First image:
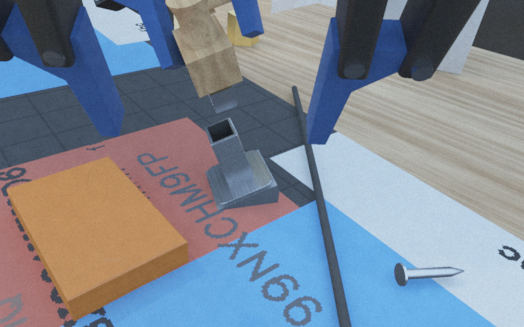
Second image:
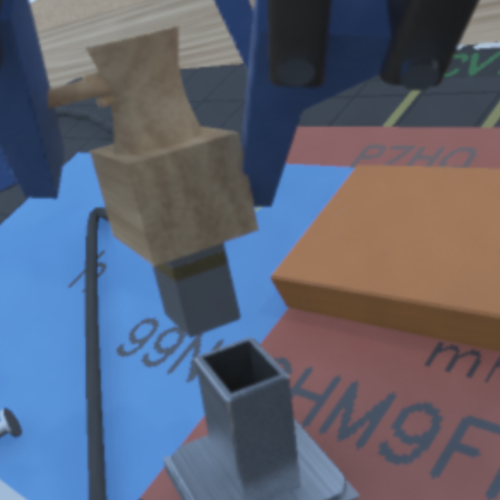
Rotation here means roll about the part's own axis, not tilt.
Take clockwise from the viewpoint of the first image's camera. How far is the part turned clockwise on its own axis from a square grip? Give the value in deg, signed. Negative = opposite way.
-22
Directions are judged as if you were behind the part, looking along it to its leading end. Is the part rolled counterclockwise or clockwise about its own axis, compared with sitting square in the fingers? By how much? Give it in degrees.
Counterclockwise, 22 degrees
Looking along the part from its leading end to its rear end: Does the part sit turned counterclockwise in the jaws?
No
